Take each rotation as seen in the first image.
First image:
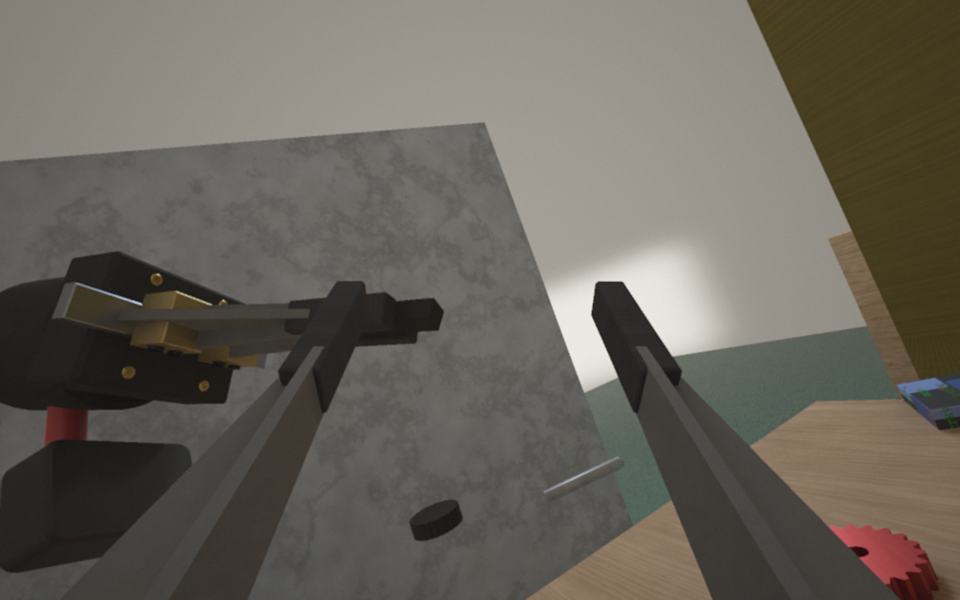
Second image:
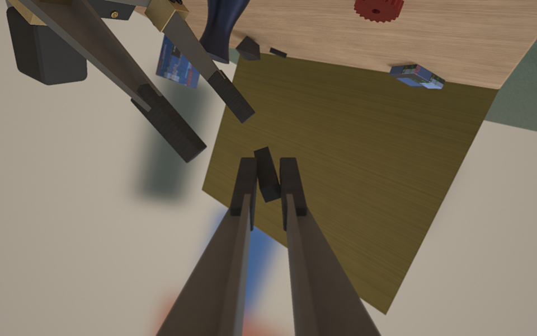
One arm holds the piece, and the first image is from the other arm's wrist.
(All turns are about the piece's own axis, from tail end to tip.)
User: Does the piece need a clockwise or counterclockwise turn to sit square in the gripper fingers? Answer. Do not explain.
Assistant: counterclockwise
